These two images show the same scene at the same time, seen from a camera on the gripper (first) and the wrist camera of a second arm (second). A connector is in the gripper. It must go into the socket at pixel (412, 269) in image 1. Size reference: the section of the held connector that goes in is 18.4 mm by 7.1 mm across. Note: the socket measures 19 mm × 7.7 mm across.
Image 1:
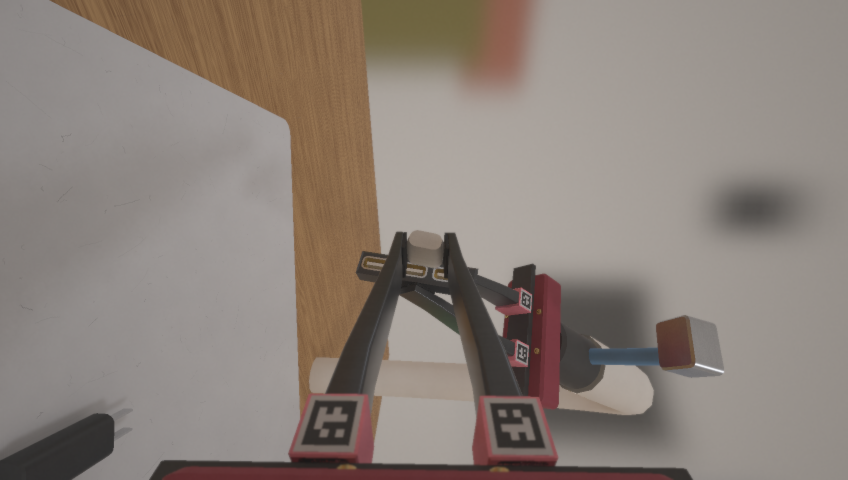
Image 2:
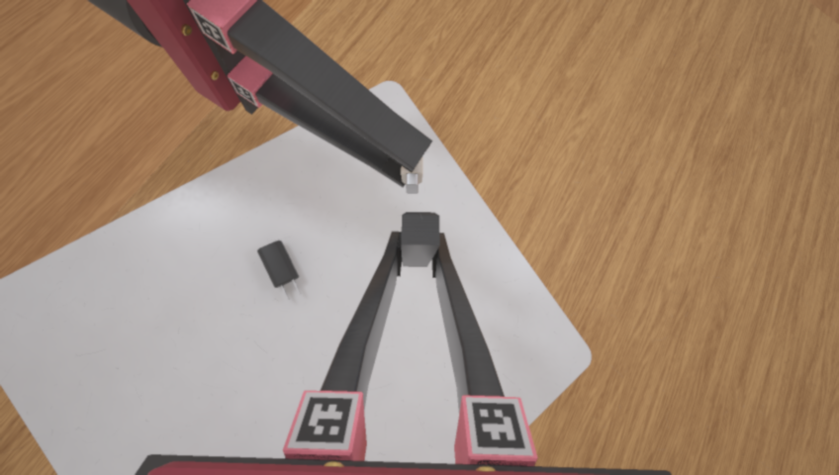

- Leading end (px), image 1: (425, 261)
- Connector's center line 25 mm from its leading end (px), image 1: (425, 242)
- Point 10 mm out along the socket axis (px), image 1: (410, 263)
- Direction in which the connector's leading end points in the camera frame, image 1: [0.00, 0.48, 0.88]
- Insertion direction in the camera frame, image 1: [0.05, 0.49, 0.87]
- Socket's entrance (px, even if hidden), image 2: (416, 232)
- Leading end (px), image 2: (412, 189)
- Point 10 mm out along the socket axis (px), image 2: (416, 215)
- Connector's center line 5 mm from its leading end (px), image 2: (412, 181)
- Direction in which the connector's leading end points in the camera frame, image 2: [-0.01, 0.99, -0.15]
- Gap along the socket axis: 22.5 mm
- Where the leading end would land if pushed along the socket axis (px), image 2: (411, 227)
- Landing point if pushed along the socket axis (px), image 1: (426, 275)
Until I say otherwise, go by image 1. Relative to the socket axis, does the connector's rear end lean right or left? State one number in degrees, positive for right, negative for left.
+3
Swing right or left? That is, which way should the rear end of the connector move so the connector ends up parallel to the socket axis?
Left
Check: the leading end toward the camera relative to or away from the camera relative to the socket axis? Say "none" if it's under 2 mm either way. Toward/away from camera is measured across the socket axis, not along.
Toward
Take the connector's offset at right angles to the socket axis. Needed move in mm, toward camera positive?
-6.2 mm
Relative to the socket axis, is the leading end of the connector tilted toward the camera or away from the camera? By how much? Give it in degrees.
Away, 1°
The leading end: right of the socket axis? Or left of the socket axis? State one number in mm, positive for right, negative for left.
+9.3
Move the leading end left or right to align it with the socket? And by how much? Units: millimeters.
Left, 9.3 mm
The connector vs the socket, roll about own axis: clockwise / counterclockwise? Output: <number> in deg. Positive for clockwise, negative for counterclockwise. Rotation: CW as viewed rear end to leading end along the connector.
+2
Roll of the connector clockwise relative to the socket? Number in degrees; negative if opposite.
+2
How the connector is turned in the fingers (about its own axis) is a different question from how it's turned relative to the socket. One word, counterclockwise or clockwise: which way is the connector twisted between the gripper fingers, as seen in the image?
clockwise
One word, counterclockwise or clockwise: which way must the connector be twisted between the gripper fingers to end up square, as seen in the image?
counterclockwise
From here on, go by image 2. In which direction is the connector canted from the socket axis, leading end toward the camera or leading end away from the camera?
Away
